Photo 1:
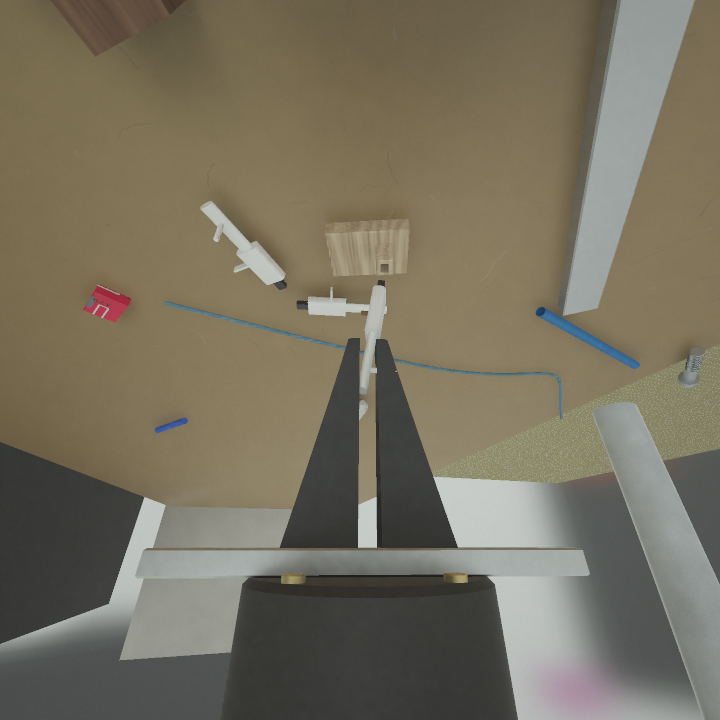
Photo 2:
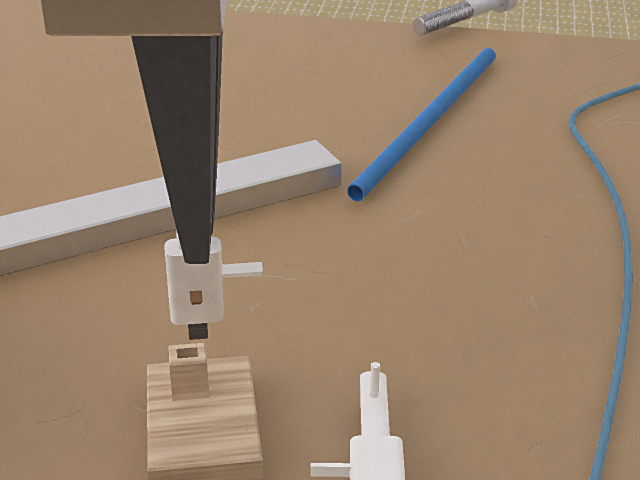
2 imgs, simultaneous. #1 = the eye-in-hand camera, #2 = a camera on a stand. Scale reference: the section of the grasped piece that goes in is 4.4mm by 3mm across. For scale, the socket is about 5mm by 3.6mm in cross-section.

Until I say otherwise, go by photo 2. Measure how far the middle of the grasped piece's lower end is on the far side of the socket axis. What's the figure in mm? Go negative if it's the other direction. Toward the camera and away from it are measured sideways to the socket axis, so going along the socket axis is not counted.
-1.5
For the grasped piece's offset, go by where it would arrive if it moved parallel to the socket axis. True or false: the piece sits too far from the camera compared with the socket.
False
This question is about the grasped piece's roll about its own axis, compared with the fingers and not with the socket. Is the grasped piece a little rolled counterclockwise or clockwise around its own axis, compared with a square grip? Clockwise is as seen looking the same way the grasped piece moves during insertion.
Counterclockwise
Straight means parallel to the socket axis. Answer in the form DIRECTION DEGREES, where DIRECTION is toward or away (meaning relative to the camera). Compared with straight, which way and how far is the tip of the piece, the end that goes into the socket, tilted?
away 9
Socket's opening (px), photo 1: x=384, y=268
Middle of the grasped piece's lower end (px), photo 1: x=381, y=283
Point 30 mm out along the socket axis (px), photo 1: x=386, y=323
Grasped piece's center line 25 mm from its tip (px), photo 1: x=373, y=330
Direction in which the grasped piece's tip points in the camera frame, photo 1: [0.16, -0.86, 0.49]
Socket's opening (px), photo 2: x=187, y=352
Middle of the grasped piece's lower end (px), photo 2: x=198, y=334
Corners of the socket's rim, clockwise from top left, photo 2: x=176, y=348, x=197, y=347, x=198, y=356, x=176, y=358
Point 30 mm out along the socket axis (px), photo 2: x=178, y=245
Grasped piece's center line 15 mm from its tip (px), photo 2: x=195, y=288
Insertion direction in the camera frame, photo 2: [0.00, 0.83, 0.55]
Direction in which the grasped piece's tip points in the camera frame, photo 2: [-0.04, 0.74, 0.67]
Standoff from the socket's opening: 6.2 mm
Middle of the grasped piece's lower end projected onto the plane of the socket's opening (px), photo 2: x=199, y=355
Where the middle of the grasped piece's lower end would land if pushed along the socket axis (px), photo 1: x=381, y=273
